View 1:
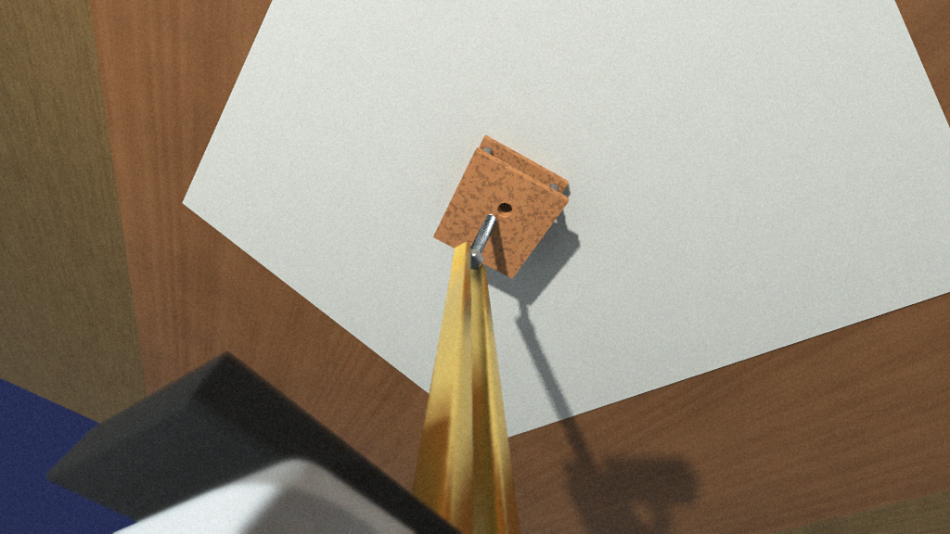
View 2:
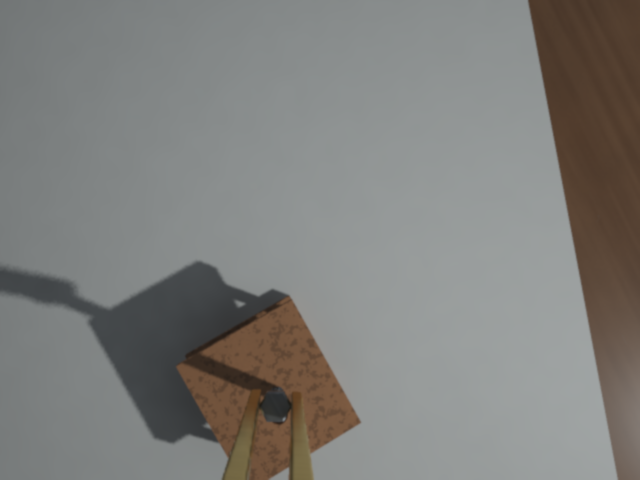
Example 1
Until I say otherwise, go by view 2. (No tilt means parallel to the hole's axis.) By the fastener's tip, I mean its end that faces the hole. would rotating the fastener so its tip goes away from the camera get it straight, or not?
no
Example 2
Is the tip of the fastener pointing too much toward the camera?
No
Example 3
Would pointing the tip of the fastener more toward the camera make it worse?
No
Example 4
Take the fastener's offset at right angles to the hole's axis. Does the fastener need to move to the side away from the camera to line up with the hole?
Yes
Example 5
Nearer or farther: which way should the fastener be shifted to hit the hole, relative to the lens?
Farther
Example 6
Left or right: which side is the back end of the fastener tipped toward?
Left
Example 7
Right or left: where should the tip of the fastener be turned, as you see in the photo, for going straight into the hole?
left
